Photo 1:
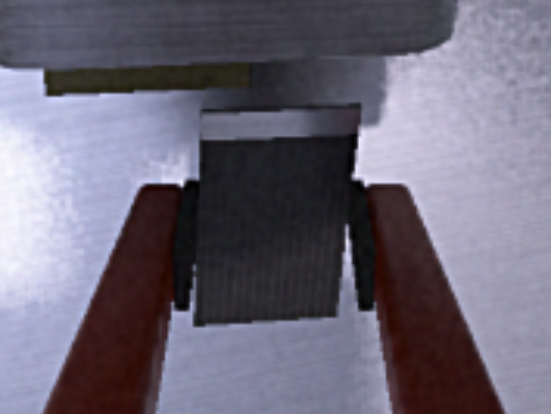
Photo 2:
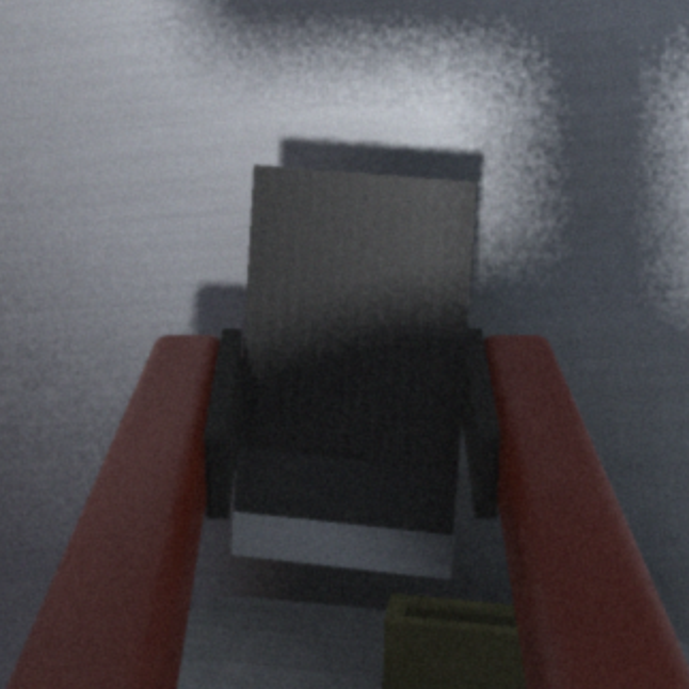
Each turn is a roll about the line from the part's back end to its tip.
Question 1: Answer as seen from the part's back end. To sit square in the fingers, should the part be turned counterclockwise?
Yes
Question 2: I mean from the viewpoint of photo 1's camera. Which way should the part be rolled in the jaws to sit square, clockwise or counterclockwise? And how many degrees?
Clockwise, 9 deg
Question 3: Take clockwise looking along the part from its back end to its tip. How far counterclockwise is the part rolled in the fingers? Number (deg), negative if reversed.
-9
